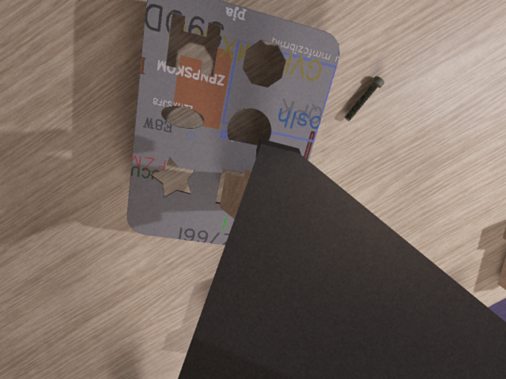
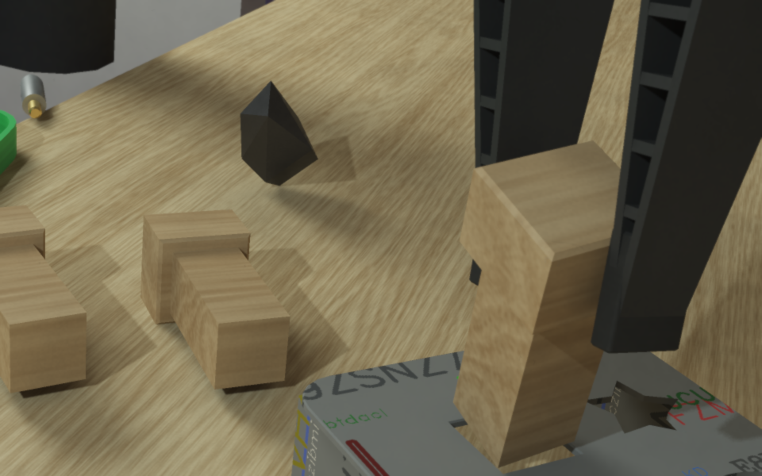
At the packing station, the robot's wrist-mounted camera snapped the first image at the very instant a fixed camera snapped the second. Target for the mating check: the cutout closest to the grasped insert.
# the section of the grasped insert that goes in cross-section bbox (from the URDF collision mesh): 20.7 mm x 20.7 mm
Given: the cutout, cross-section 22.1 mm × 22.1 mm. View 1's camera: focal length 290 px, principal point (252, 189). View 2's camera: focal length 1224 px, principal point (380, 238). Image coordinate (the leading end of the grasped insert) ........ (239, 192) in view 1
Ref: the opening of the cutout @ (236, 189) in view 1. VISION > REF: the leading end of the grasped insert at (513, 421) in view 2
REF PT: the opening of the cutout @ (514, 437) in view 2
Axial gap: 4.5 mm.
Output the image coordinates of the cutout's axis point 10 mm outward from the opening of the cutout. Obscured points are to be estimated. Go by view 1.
(237, 195)
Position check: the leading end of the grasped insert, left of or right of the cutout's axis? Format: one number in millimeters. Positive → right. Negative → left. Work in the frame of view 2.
-1.1
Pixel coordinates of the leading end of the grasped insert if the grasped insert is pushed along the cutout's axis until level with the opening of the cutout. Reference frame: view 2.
(510, 437)
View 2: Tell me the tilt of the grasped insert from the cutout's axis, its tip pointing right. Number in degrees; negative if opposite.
-4
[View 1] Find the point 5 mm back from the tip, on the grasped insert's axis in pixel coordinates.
(241, 193)
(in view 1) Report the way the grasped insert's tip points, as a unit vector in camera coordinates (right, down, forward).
[-0.33, -0.12, 0.94]
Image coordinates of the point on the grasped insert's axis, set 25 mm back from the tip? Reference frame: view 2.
(533, 347)
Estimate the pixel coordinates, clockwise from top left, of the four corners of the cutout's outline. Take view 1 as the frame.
(222, 169), (257, 175), (250, 208), (215, 202)
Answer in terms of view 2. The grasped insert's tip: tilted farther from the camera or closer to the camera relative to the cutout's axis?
Farther
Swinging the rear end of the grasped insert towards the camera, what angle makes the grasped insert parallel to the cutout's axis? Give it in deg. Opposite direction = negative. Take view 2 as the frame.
-18
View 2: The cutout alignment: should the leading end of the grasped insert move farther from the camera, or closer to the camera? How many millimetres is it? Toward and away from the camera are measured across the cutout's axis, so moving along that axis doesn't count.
0.6 mm farther
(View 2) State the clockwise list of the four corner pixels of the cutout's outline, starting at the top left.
(450, 422), (525, 405), (581, 453), (503, 472)
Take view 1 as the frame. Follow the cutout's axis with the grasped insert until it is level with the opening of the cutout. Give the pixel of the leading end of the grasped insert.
(238, 190)
